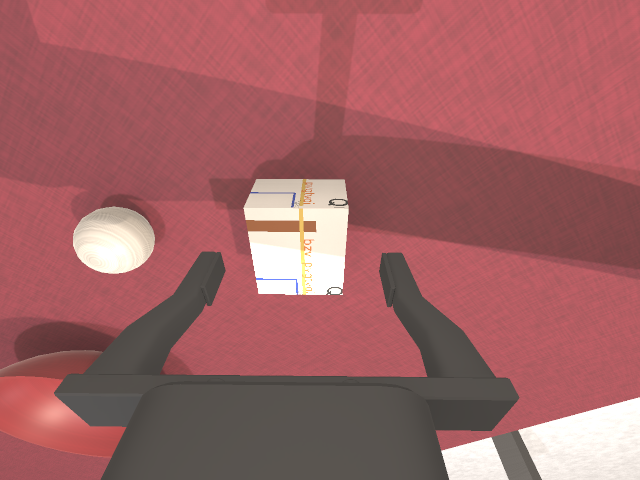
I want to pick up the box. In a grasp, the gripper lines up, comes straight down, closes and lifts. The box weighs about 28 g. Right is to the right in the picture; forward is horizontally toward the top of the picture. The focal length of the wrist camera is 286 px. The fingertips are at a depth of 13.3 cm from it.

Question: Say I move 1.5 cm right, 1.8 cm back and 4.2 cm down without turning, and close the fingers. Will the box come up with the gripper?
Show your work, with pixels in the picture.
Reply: Open fingertips: (273, 238) and (390, 239)
Their height above the table: 1.6 cm
Way in: a finger hits the box at (269, 264).
Answer: No
